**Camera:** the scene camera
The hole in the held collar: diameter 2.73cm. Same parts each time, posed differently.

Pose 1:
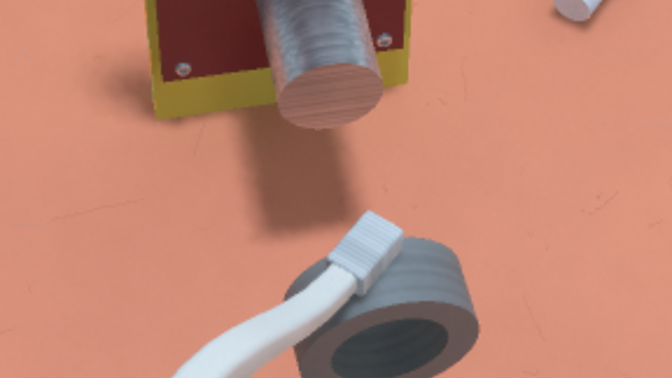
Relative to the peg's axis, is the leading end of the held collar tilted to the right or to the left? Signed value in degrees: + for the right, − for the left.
-3

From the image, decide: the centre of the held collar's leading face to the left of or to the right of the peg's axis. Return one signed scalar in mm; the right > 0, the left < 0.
-0.6

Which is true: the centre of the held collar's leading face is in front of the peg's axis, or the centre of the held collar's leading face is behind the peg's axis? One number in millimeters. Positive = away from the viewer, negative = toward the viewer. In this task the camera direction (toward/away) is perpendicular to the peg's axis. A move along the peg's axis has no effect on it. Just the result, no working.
3.8

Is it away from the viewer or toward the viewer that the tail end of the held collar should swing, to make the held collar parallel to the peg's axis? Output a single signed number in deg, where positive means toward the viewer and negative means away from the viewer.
3

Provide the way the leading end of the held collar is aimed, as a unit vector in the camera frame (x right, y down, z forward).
[-0.22, -0.81, 0.54]

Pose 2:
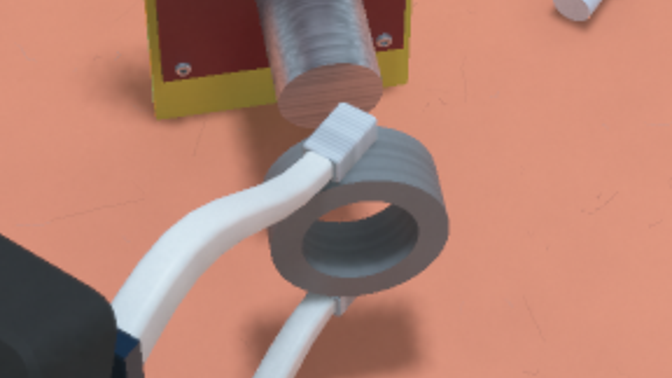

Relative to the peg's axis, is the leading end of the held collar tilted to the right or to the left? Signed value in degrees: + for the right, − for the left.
1

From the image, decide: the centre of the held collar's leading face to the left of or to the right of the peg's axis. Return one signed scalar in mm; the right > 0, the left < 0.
-0.6

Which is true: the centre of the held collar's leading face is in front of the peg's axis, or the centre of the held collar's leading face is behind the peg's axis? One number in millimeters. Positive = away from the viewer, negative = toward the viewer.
1.8

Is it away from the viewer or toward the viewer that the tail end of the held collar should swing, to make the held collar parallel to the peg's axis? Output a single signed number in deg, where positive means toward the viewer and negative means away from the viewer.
-6

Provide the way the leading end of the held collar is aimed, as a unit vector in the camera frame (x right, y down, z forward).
[-0.14, -0.74, 0.66]

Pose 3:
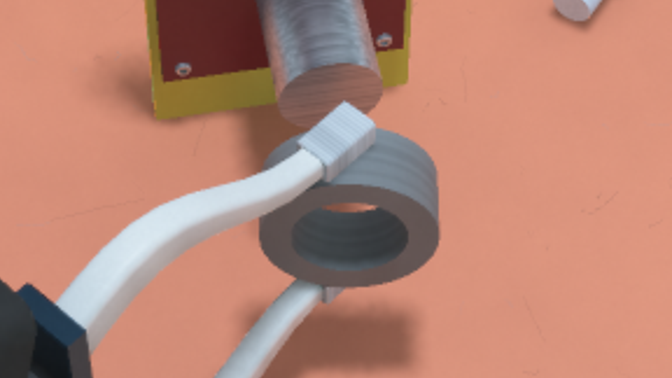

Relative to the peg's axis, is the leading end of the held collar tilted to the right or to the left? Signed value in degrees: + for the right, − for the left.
10

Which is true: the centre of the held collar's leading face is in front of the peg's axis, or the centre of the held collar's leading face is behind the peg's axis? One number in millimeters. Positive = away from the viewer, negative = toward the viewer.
2.0

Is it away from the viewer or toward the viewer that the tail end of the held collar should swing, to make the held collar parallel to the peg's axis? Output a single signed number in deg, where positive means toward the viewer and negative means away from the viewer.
-3

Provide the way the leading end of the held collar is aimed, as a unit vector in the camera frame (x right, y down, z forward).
[0.01, -0.79, 0.61]

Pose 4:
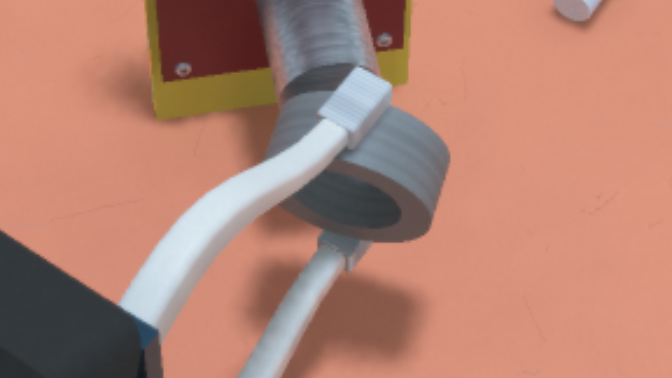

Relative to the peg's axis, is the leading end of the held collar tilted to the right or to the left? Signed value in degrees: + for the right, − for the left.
28

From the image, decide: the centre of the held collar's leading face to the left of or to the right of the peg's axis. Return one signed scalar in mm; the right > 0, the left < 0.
5.7

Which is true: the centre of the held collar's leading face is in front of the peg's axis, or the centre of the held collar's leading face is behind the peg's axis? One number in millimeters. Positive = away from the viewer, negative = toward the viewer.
-3.0

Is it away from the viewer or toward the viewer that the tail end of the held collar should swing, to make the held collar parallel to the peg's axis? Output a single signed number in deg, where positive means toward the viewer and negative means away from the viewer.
6

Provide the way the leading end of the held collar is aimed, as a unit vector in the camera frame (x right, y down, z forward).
[0.29, -0.86, 0.42]

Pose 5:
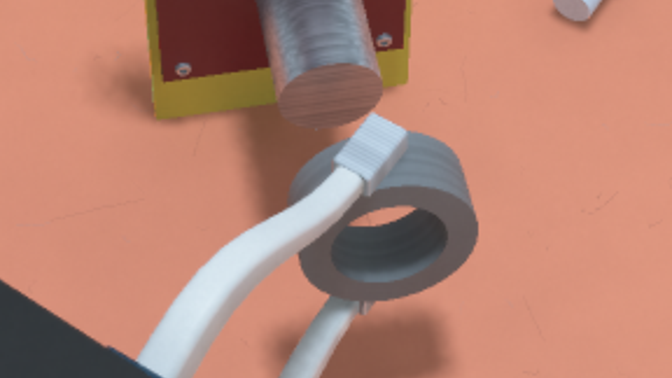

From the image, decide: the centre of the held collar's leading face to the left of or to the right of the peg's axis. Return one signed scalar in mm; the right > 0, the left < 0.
5.3

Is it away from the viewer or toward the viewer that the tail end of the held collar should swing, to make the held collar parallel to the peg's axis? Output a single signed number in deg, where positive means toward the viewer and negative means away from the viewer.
-5

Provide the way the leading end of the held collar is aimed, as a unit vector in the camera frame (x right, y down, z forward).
[-0.16, -0.74, 0.65]

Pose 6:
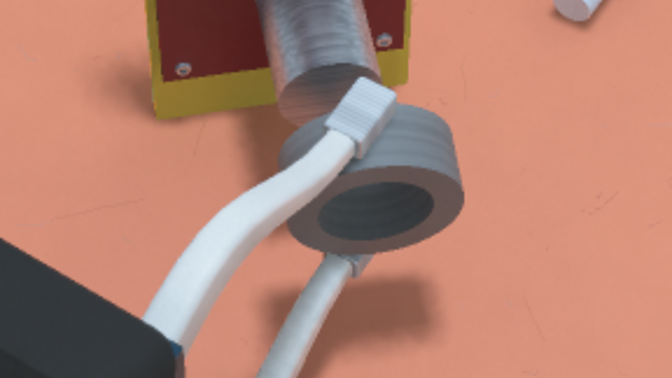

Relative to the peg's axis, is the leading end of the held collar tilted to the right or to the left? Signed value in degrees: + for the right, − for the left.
3

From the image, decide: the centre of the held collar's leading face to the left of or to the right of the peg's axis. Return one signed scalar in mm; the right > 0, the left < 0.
5.1

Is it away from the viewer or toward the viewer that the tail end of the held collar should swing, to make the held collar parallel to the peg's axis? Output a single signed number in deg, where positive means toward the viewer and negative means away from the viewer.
5

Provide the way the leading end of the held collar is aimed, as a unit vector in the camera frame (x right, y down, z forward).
[-0.13, -0.85, 0.51]

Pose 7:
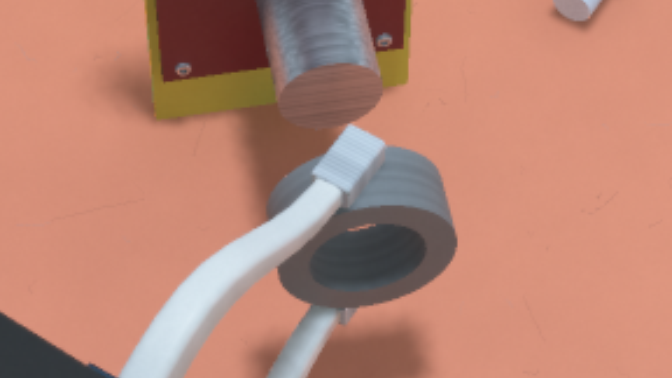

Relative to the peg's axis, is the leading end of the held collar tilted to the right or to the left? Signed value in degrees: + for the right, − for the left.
0

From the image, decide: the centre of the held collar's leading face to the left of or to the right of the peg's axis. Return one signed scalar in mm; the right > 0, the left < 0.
0.0

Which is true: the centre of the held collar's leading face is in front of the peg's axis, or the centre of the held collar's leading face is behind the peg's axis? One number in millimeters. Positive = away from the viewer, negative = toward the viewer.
0.0

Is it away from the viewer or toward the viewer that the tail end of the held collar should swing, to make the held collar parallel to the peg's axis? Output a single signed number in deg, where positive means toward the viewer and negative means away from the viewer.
0

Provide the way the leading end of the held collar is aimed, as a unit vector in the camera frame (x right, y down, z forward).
[-0.17, -0.79, 0.58]

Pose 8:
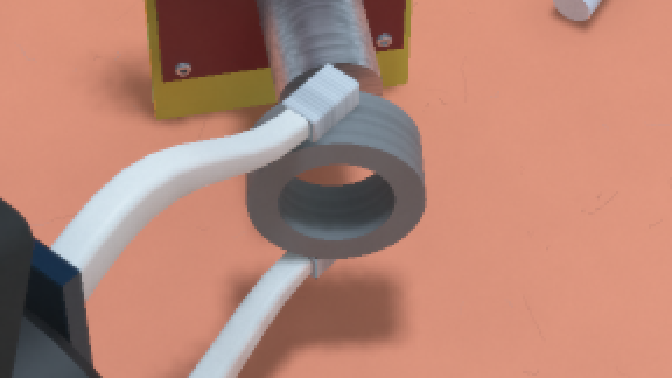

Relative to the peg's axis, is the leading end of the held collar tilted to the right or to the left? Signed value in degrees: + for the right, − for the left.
7

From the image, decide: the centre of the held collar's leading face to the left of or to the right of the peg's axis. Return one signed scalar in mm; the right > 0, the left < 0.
-2.0

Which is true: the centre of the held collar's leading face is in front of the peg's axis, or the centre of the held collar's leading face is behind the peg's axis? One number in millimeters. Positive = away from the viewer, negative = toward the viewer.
1.1

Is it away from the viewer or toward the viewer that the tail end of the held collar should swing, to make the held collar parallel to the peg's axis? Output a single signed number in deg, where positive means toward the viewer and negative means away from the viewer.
-7

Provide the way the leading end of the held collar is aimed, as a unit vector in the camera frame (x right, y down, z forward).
[-0.02, -0.74, 0.67]
